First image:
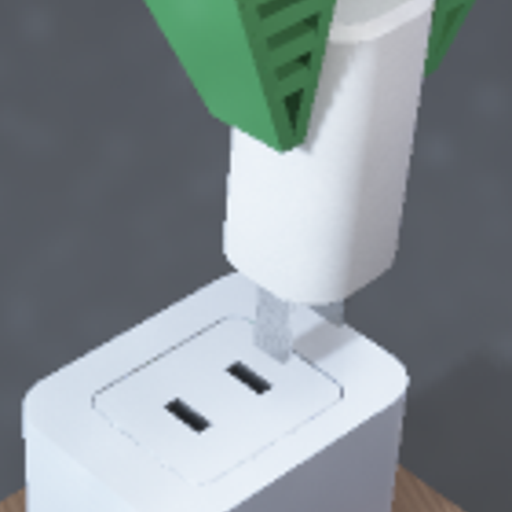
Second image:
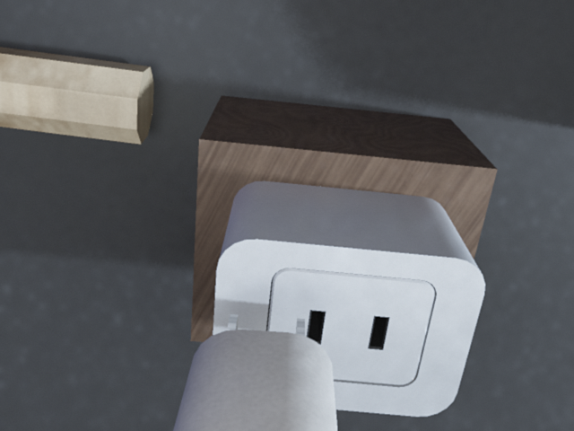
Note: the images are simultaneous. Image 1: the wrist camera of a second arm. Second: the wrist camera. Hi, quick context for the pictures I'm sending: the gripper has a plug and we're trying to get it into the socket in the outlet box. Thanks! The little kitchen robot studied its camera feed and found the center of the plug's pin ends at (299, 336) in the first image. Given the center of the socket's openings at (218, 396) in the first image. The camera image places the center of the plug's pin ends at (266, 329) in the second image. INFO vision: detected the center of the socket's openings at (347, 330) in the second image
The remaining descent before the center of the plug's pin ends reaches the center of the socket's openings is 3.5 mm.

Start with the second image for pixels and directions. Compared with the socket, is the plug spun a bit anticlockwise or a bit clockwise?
anticlockwise
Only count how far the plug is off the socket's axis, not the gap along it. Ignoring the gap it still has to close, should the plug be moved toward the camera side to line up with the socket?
No
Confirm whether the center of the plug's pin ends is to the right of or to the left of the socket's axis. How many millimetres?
15.8 mm left
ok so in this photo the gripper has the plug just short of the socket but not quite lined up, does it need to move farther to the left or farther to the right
farther to the right
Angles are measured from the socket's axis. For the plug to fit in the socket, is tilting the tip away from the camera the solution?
No
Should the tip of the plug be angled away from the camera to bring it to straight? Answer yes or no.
no
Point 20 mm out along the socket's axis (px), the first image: (223, 293)
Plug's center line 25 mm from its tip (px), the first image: (314, 206)
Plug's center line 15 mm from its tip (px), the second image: (262, 379)
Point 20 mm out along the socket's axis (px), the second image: (356, 399)
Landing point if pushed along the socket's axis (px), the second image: (267, 319)
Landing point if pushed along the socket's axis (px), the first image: (298, 353)
